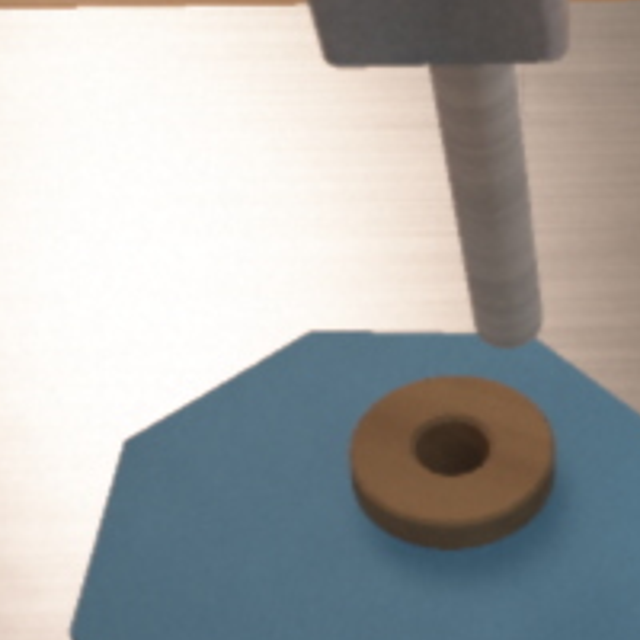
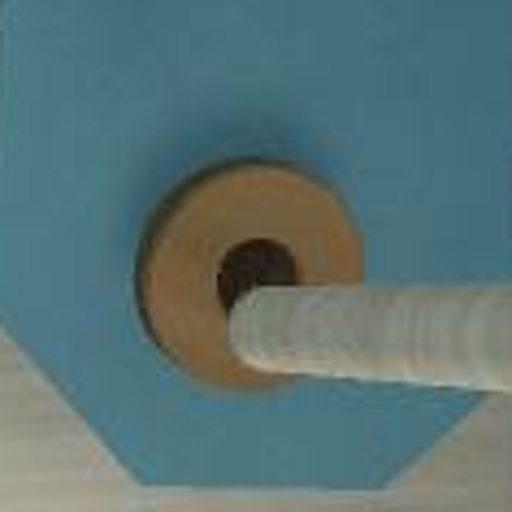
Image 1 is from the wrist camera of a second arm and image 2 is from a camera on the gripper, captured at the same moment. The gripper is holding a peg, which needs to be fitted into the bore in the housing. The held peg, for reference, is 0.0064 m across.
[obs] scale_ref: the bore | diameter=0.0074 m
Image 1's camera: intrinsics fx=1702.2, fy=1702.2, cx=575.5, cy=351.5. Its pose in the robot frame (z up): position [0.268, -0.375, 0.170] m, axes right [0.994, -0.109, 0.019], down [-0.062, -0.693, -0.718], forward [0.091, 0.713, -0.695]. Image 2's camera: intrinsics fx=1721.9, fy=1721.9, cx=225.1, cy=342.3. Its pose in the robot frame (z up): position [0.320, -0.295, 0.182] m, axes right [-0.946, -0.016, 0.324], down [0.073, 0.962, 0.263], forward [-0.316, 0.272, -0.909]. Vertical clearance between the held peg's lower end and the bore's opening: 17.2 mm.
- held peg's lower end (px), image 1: [508, 319]
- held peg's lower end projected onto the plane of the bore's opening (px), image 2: [197, 276]
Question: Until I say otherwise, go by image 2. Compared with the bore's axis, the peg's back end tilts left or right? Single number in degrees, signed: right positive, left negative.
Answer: 5
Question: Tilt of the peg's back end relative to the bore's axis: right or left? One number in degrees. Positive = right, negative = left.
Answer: 5
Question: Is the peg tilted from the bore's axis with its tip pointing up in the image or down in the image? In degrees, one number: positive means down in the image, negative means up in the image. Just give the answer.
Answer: 13
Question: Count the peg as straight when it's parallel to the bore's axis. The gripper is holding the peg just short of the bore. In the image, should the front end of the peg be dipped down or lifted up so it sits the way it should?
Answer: up
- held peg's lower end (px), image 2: [267, 328]
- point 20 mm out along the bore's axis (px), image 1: [445, 295]
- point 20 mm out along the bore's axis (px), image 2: [349, 342]
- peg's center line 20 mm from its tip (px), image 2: [396, 332]
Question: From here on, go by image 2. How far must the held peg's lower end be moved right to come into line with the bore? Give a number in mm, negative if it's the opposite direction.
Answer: 5.6
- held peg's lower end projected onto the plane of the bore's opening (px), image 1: [510, 446]
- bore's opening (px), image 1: [452, 444]
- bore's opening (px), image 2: [259, 281]
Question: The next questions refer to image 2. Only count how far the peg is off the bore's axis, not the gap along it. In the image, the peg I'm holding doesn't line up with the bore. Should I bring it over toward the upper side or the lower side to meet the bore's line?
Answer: lower
